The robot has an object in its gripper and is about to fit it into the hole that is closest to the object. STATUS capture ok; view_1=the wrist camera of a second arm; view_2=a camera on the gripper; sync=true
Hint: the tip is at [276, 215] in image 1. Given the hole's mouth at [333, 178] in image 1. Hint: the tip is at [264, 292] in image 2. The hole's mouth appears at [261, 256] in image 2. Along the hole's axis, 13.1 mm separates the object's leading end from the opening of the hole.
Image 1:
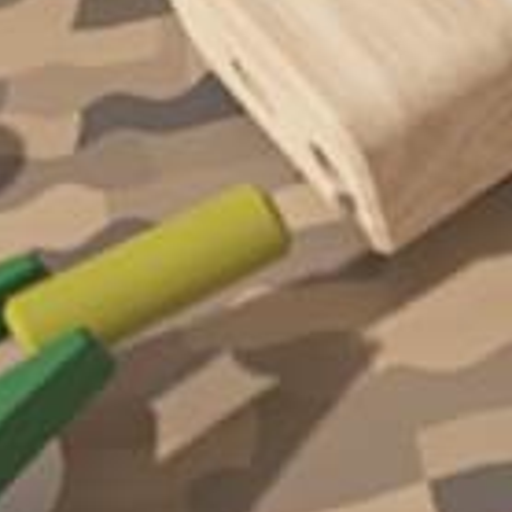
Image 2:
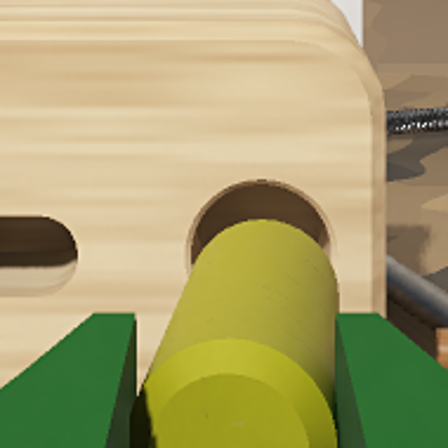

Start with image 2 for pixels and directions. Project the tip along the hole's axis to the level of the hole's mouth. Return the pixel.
[262, 256]
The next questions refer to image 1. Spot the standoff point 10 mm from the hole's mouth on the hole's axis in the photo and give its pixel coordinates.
[290, 206]
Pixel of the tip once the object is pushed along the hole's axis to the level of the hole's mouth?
[333, 179]
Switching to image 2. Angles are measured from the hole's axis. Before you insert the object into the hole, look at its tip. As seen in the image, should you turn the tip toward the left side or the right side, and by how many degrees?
The left side, 4 degrees
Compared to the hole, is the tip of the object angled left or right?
Right.
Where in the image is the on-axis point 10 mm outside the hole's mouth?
[262, 283]
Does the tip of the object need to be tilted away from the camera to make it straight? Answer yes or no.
no
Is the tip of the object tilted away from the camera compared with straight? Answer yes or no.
yes
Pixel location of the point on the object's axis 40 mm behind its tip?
[238, 413]
